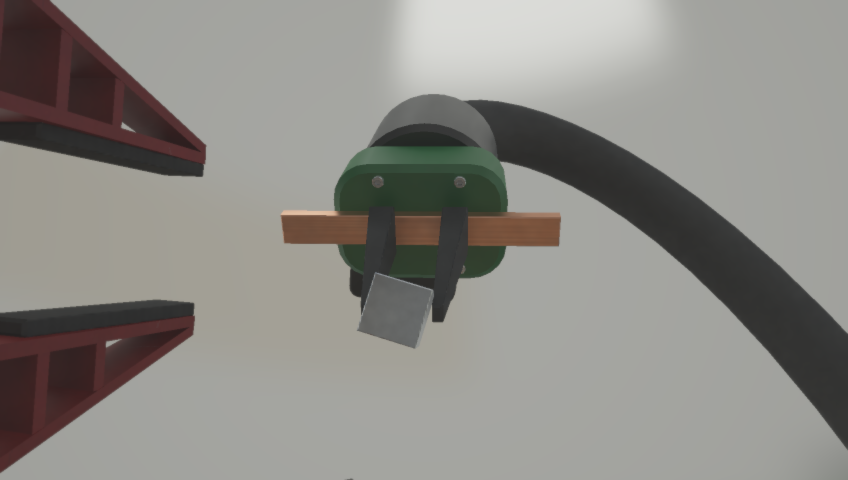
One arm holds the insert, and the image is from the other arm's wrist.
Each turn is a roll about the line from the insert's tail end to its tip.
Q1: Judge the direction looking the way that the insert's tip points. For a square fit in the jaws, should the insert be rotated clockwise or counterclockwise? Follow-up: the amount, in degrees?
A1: Clockwise, 16 deg
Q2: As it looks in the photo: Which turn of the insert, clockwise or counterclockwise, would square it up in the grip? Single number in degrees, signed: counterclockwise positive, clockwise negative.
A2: +16
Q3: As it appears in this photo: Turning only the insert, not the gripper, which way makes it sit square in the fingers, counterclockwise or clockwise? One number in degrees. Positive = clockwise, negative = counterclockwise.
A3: -16
